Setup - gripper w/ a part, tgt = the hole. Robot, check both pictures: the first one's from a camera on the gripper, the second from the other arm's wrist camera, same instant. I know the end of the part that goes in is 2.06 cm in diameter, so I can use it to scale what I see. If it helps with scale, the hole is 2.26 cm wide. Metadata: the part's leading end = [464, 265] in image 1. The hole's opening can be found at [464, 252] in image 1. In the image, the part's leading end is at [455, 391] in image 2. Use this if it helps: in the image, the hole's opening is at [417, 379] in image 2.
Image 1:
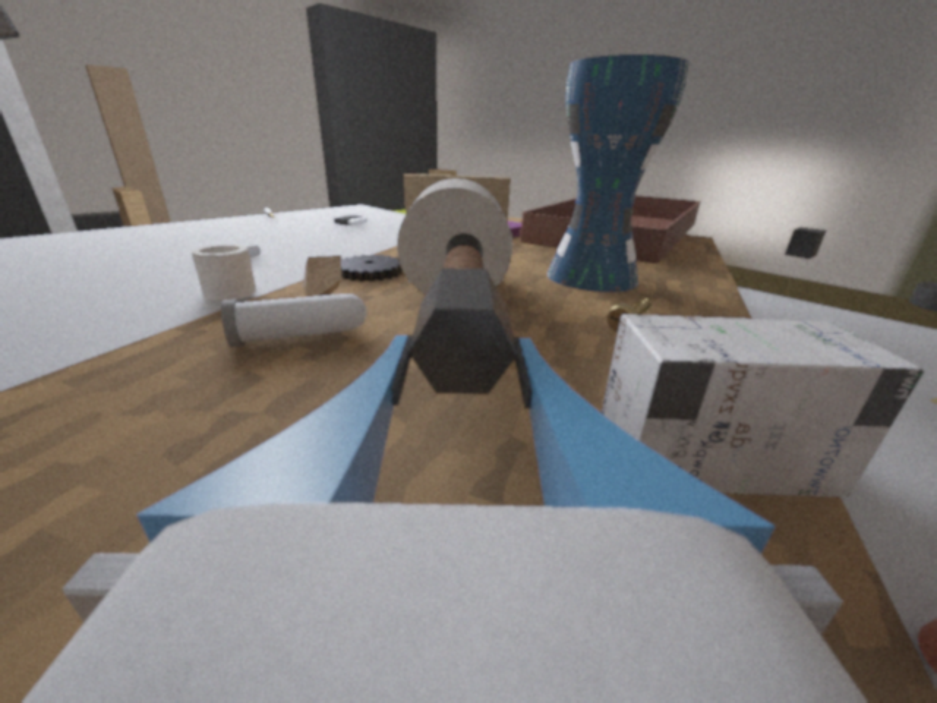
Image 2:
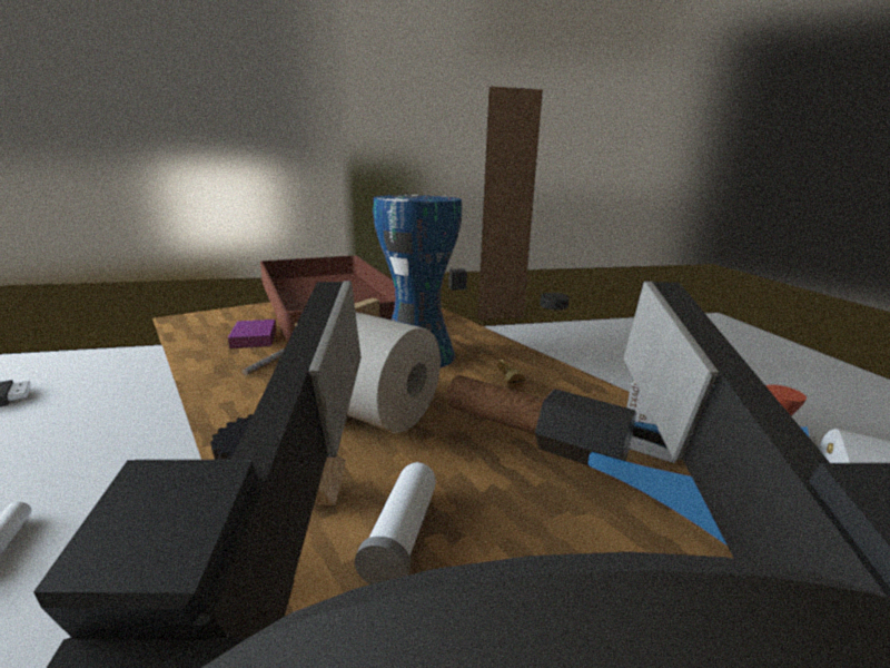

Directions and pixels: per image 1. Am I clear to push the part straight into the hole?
Yes. It's lined up and straight, so guide it straight in.
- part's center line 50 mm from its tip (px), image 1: [463, 297]
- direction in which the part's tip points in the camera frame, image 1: [-0.01, -0.45, 0.89]
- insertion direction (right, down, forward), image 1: [0.00, -0.45, 0.89]
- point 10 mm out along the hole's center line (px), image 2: [430, 383]
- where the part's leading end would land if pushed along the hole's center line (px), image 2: [417, 379]
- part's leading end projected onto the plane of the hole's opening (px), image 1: [464, 252]
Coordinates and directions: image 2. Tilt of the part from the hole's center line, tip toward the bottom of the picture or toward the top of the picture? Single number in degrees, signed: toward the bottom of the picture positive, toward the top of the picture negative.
0
